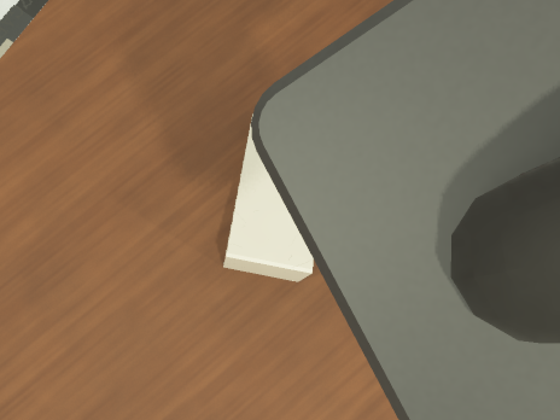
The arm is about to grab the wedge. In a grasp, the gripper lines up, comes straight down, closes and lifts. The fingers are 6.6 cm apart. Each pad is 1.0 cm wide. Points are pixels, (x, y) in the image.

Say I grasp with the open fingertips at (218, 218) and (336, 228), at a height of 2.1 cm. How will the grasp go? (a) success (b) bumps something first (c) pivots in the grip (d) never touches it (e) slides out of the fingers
a
